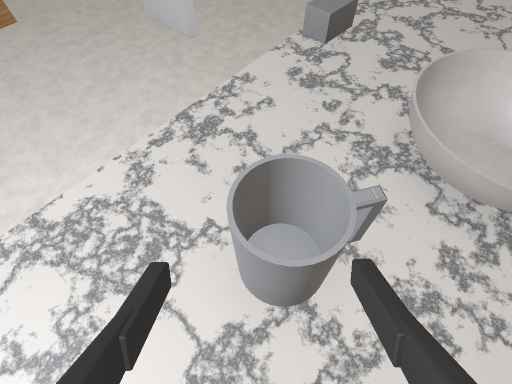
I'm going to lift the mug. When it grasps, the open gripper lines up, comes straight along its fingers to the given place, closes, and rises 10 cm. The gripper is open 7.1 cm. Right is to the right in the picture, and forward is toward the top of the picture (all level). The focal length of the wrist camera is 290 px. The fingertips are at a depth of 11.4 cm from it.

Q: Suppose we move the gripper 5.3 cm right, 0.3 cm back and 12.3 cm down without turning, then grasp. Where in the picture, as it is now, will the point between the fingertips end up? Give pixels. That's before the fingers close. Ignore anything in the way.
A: (333, 328)

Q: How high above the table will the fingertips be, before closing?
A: 1.4 cm

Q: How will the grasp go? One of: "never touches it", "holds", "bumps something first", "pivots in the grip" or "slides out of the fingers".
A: never touches it

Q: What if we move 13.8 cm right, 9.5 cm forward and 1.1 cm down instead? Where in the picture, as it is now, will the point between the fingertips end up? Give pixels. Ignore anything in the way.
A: (490, 119)

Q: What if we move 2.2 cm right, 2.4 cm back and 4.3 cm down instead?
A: (309, 350)

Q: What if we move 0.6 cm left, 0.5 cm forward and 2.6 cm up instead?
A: (240, 234)

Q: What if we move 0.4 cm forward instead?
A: (260, 263)

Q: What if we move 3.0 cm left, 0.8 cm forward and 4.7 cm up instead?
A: (151, 192)

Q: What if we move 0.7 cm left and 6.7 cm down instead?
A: (250, 308)

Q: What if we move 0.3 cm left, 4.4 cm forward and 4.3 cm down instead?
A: (254, 222)
